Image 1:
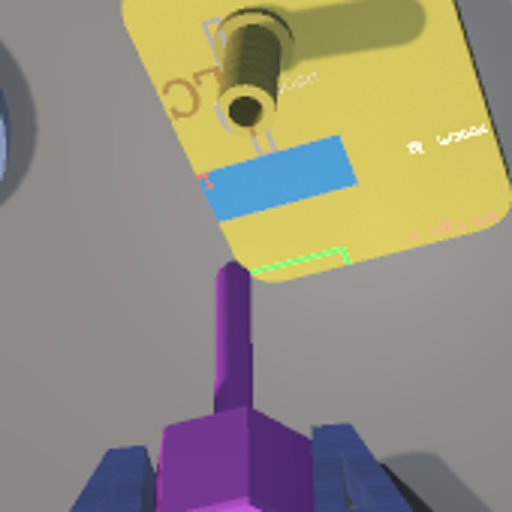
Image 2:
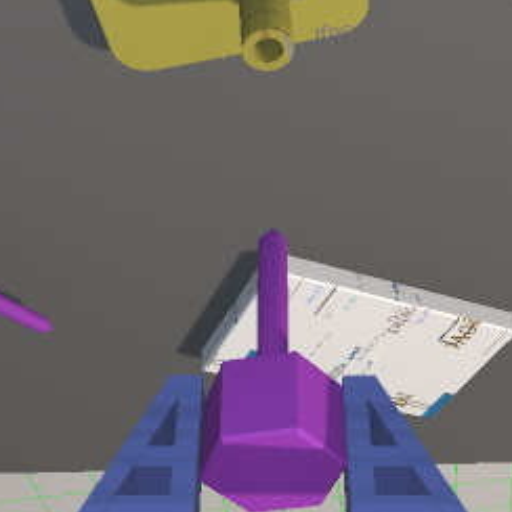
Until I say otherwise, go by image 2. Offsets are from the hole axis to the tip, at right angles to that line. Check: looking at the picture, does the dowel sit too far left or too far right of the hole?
Too far left
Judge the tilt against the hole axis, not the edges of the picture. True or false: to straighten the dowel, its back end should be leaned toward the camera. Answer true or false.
false
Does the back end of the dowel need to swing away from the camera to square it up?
Yes
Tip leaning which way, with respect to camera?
Away from the camera.
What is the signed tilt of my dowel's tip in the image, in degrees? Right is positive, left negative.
3°
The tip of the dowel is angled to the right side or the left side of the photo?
It is angled to the right side.
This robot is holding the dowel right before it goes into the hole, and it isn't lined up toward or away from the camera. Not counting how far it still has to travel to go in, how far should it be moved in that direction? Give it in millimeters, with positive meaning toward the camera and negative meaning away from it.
+2 mm
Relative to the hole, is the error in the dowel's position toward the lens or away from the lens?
Away from the lens
